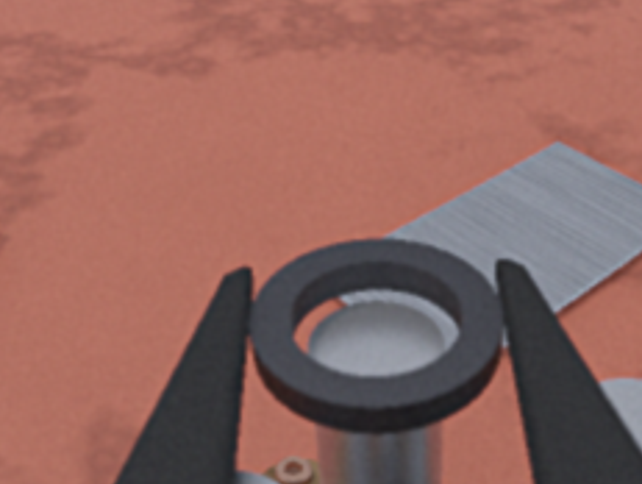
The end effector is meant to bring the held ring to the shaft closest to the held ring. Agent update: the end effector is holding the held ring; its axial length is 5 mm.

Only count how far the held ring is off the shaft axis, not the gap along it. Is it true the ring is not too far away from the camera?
Yes
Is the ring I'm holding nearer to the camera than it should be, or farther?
It's nearer than it should be.
